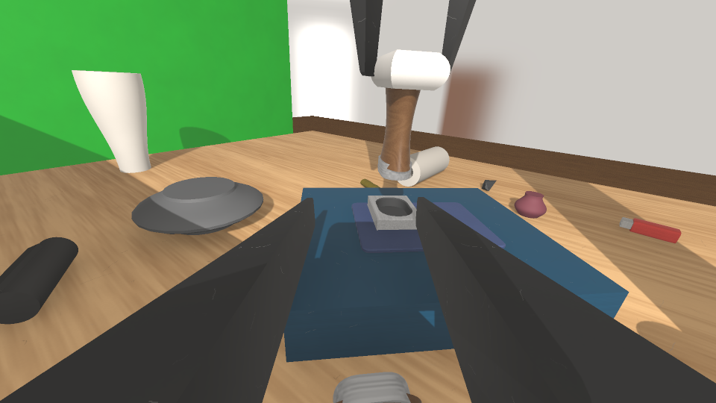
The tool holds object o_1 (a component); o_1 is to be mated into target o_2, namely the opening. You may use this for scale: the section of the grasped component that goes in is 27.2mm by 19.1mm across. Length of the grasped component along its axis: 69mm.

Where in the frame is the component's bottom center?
(393, 173)

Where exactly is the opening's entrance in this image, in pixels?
(393, 206)

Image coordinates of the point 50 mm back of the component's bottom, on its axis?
(401, 92)

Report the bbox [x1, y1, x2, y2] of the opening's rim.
[376, 197, 411, 215]

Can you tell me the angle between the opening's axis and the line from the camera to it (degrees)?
66°

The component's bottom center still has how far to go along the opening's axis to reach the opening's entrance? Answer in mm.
22.4 mm

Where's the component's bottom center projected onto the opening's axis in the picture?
(397, 174)

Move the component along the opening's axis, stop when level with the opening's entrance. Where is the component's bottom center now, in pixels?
(389, 204)

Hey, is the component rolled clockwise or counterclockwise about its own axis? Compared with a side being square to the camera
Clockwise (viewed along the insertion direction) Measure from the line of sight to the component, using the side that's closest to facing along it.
counterclockwise

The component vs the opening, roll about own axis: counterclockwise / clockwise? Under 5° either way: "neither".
neither

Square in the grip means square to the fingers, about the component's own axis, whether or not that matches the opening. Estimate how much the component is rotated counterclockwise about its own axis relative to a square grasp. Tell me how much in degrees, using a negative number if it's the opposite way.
31
